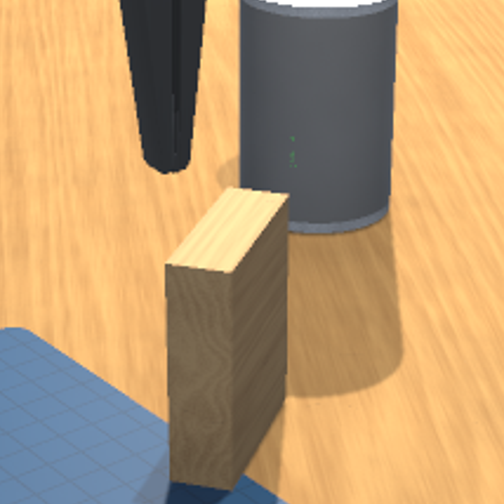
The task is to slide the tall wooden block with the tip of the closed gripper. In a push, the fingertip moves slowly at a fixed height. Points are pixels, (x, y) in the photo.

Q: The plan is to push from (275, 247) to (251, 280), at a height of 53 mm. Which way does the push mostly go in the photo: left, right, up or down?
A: down

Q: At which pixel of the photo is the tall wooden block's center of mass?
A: (230, 335)

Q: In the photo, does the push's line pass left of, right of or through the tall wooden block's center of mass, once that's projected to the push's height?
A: Through it

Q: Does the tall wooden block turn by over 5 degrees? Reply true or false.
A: false
